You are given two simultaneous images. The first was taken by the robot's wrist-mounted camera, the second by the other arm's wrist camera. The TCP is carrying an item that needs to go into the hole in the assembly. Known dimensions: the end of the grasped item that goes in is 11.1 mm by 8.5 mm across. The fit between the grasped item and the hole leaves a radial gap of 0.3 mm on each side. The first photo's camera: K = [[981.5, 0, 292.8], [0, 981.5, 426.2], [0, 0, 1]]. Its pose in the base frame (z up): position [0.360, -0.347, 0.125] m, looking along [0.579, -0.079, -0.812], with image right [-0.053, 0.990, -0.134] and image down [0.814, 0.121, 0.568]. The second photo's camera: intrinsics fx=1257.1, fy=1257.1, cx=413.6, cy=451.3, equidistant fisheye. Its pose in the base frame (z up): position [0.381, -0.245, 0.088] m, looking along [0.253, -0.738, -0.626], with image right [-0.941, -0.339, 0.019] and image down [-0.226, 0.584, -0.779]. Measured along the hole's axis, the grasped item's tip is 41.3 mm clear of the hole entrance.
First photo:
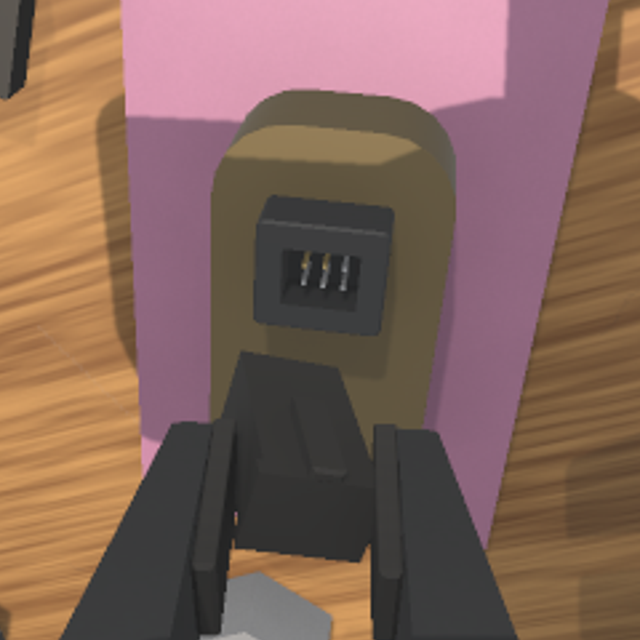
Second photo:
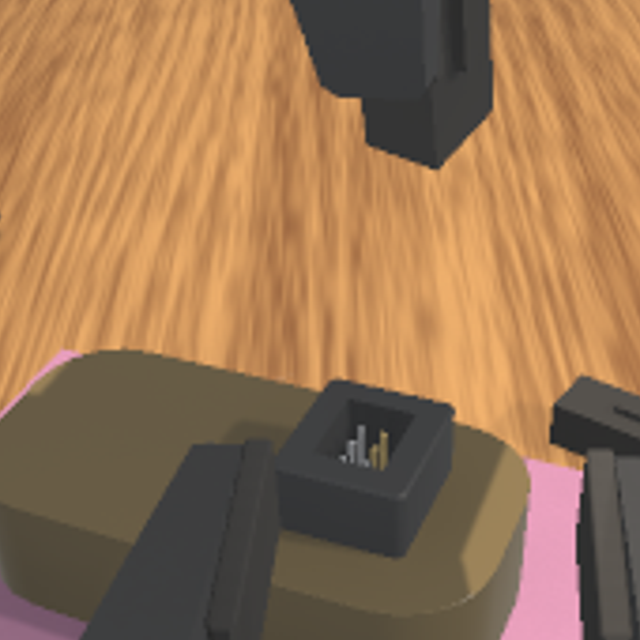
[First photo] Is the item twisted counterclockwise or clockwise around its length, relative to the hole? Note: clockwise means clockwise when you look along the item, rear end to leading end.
clockwise

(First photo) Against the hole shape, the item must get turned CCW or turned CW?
CCW

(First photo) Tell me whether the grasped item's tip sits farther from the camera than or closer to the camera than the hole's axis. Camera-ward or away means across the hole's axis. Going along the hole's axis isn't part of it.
closer

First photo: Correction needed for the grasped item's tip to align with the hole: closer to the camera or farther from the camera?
farther

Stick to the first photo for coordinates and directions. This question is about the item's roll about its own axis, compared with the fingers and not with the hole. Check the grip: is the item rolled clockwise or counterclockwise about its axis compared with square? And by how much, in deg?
16° clockwise

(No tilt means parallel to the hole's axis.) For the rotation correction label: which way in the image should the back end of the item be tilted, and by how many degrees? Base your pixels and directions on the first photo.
Left, 16°

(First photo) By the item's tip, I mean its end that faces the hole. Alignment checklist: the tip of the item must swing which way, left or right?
right
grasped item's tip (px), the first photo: (279, 390)
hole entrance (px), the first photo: (319, 281)
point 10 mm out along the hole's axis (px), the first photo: (311, 313)
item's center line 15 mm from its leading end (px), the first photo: (300, 473)
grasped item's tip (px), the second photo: (430, 129)
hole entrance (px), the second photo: (365, 433)
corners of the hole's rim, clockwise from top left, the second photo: (348, 398), (416, 414), (383, 470), (312, 452)
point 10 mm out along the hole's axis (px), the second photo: (365, 365)
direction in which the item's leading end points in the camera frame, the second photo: [0.07, 0.58, 0.81]
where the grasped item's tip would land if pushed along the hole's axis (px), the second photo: (421, 445)
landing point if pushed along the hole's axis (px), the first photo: (321, 235)

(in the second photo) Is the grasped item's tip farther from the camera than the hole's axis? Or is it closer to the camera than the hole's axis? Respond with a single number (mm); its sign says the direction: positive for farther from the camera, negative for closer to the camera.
-2.2

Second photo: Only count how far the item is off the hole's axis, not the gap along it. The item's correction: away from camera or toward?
Away from the camera.
